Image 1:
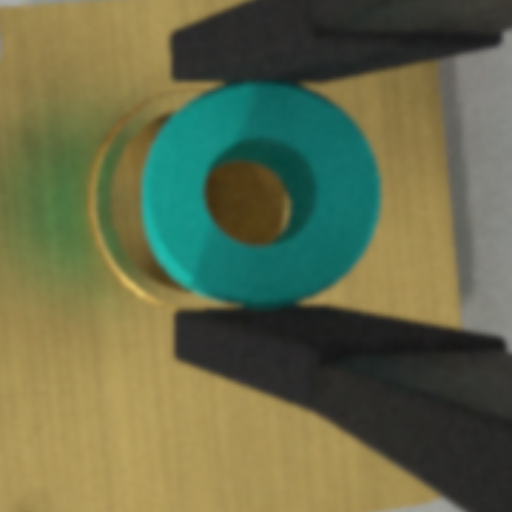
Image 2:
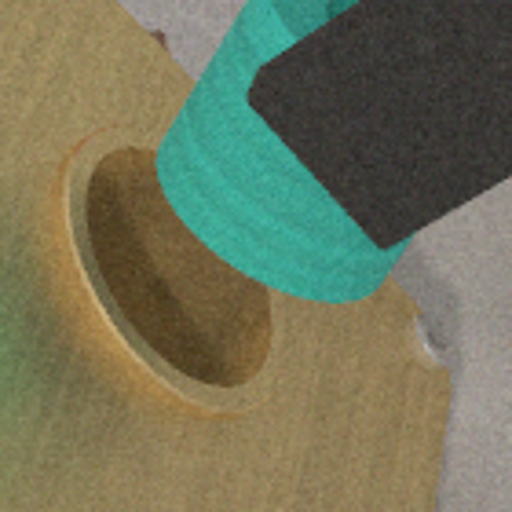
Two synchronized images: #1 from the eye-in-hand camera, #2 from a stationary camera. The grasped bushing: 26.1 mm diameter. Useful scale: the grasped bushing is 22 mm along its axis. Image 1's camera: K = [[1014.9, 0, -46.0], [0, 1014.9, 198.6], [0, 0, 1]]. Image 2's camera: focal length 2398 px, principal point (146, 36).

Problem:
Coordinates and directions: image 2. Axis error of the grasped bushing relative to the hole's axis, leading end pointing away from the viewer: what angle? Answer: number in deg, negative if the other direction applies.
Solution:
+3
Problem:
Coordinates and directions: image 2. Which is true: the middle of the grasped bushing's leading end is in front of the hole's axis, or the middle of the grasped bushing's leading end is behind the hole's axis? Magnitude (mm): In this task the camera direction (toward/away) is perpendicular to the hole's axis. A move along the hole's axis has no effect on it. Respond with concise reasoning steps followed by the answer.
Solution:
Image 2: leading end at (272, 209), hole at (181, 264)
Image 1: leading end at (240, 206), hole at (199, 200)
Let g be the gap along the axis, d the offset away from image 2's camera, and s the offset downward in image 2
s ≈ 0.1 mm
In image 2 it looks 10.6 mm out along the axis: 0.84 g + 0.54 d = 10.6
In image 1 it looks 0.9 mm across the axis (down is positive): -0.94 d + 0.34 s = 0.9
Solving: g = 13.2 mm, d = -0.9 mm
Answer: in front, 0.9 mm
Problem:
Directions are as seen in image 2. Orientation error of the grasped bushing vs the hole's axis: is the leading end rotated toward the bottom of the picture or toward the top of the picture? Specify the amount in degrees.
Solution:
down, 22°
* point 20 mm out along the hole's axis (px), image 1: (267, 200)
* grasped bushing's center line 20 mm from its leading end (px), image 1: (257, 193)
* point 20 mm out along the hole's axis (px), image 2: (326, 175)
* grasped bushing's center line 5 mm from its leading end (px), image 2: (296, 172)
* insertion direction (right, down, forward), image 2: [-0.71, 0.49, 0.51]
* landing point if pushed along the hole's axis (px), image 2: (177, 268)
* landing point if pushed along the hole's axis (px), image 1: (198, 206)
